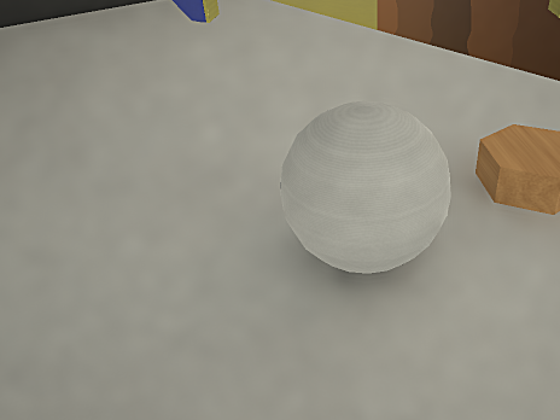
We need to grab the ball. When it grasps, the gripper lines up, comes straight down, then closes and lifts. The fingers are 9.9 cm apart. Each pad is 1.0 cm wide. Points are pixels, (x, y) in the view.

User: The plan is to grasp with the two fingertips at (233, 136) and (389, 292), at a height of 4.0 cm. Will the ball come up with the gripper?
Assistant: No.
